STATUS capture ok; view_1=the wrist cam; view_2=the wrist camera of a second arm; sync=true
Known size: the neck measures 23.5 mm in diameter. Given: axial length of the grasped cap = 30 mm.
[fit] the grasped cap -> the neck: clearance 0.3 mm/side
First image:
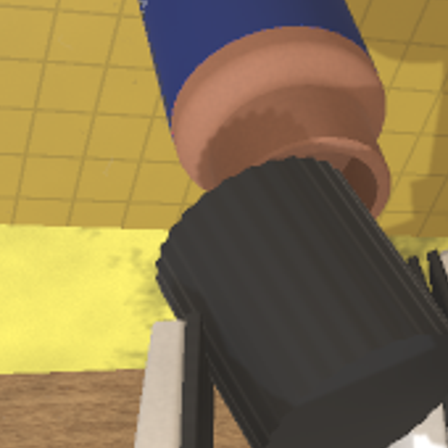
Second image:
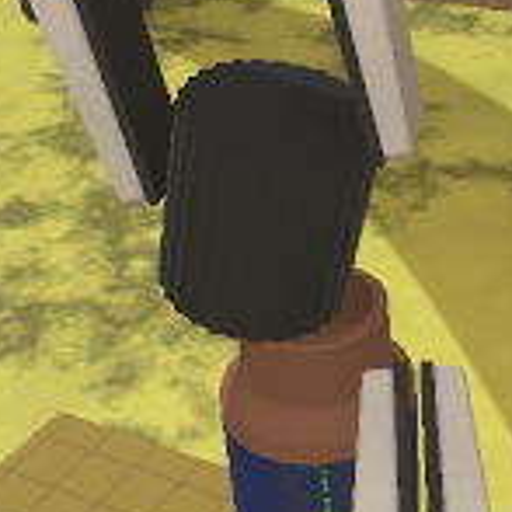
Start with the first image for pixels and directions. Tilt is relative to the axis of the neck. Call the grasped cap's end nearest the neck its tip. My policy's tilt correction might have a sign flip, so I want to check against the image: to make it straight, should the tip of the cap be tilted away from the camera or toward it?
The tip should be tilted away from the camera.
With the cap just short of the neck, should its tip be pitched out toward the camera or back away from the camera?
Back away from the camera
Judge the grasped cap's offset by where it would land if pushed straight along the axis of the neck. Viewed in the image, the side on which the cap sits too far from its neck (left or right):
Left
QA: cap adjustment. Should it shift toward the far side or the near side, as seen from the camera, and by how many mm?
Far side, 2 mm
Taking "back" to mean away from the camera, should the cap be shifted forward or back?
back
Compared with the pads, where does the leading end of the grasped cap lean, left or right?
left
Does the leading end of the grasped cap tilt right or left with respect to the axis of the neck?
left
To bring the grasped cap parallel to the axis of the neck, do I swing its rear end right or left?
left
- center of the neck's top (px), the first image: (309, 203)
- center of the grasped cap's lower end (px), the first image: (253, 235)
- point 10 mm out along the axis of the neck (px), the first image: (329, 258)
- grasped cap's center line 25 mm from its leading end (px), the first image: (347, 380)
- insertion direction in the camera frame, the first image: [-0.30, -0.68, 0.67]
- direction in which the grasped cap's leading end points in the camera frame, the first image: [-0.52, -0.68, 0.53]
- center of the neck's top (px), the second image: (312, 301)
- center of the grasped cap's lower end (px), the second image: (254, 276)
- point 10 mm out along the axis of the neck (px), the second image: (307, 246)
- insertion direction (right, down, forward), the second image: [-0.01, 0.86, 0.52]
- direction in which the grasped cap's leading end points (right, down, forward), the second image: [-0.24, 0.77, 0.59]
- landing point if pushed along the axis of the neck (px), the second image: (256, 297)
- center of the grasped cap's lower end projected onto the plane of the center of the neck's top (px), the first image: (247, 215)
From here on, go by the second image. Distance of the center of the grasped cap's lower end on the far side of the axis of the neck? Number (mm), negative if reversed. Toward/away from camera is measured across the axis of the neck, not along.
3
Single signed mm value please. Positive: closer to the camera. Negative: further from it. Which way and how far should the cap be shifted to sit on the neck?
3
